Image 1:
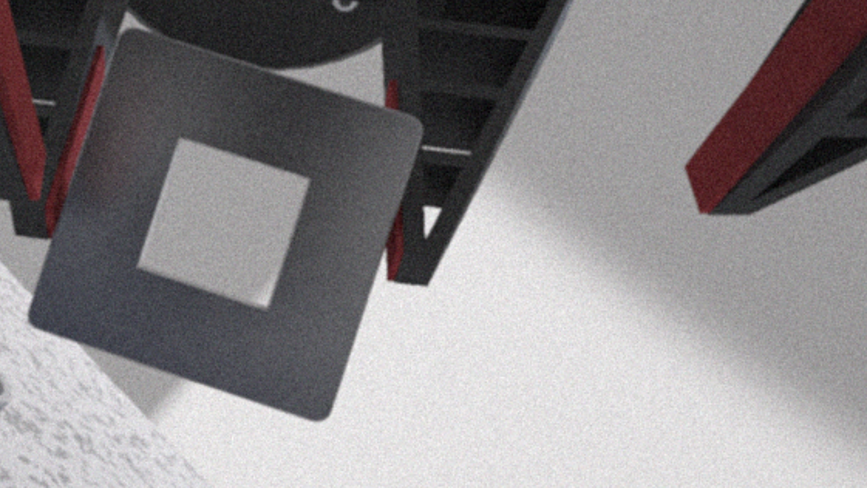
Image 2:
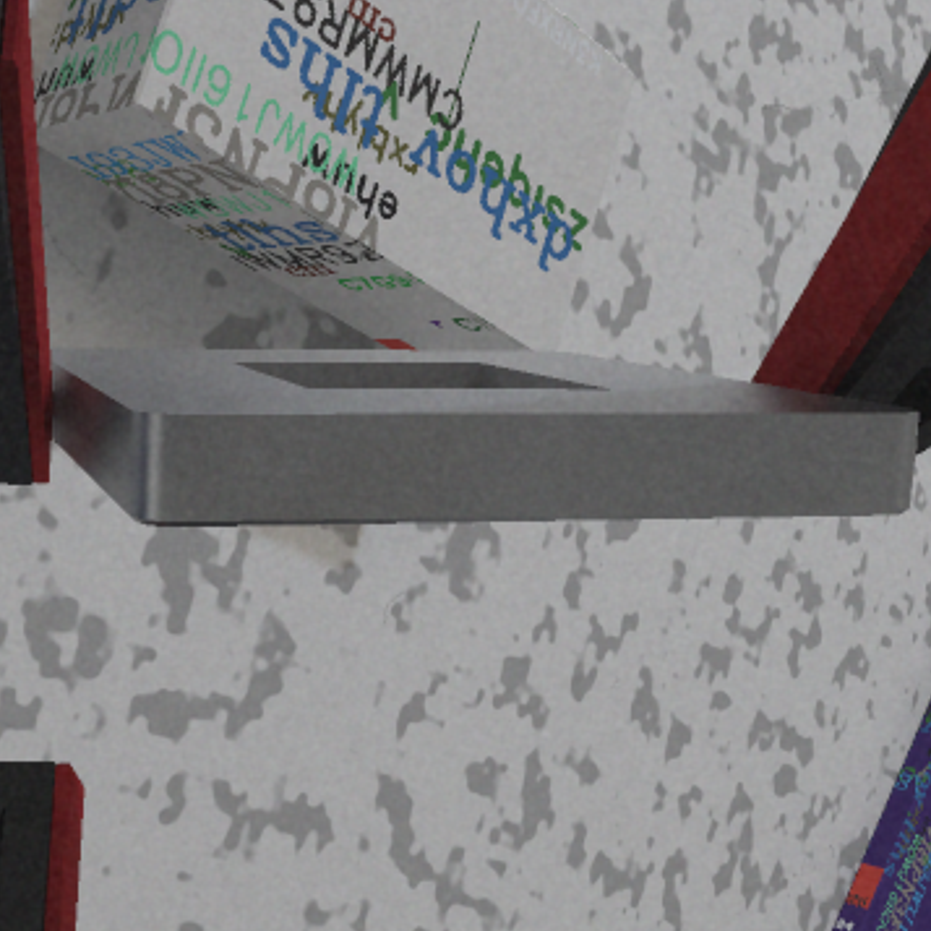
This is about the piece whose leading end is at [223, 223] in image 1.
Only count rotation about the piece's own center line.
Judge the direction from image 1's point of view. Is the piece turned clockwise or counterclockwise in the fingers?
Clockwise
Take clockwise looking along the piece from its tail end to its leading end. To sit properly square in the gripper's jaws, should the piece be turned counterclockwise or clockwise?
Clockwise
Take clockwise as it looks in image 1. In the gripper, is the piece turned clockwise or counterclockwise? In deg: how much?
Clockwise, 11°
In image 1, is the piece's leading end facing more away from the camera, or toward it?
Toward
